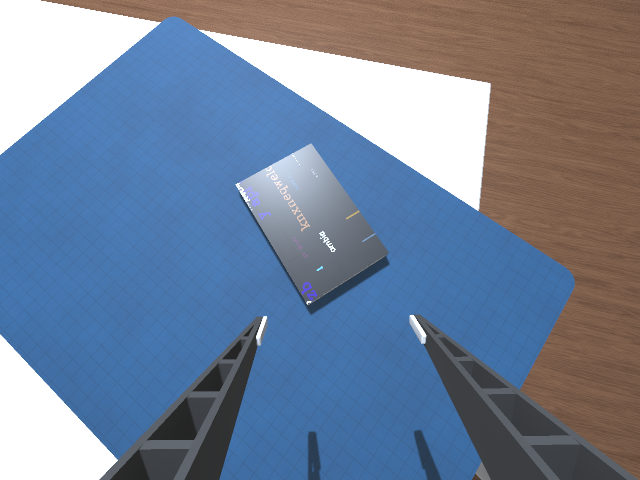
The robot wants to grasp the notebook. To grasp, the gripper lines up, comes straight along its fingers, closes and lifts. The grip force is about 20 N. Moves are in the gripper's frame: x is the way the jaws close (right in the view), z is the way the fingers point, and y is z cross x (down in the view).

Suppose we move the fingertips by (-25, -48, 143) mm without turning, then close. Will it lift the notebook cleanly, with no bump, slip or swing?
No.

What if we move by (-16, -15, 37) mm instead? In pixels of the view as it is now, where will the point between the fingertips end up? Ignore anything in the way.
(310, 268)

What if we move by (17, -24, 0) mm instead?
(372, 276)

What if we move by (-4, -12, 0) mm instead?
(331, 298)

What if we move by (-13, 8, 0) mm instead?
(313, 333)
